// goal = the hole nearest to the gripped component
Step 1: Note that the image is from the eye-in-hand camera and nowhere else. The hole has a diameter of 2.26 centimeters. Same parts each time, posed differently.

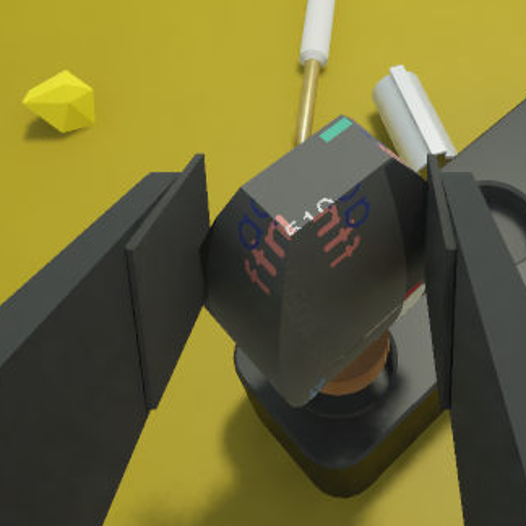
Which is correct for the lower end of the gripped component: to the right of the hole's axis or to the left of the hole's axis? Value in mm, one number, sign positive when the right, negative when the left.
0

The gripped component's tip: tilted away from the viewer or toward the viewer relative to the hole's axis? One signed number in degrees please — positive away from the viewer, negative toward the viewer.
0

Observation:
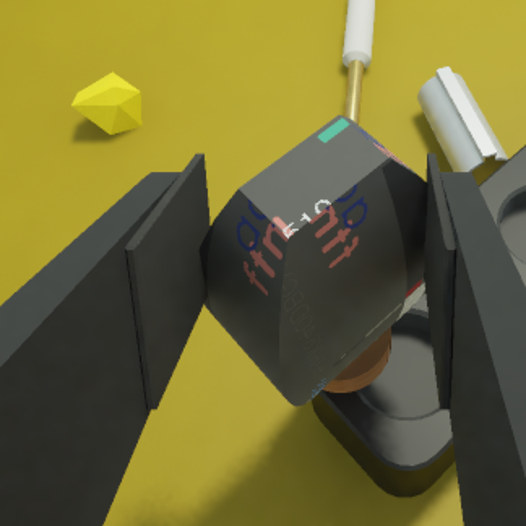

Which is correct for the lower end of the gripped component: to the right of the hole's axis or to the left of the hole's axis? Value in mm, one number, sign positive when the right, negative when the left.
-13

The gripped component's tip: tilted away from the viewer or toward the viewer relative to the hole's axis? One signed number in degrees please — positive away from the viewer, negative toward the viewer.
0

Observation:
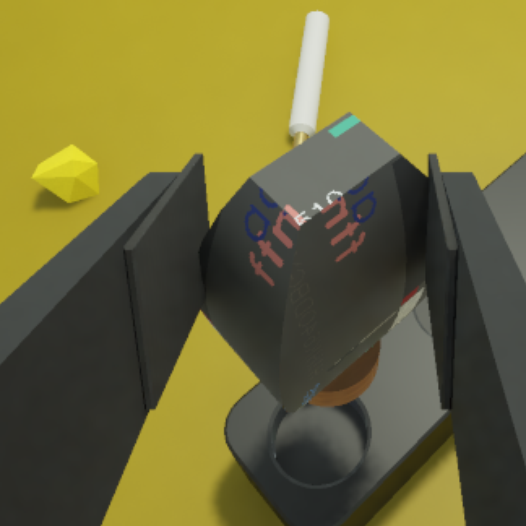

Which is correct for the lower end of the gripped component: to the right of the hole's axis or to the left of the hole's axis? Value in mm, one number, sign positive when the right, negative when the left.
5

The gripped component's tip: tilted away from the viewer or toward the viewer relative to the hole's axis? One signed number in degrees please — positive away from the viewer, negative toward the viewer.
-2
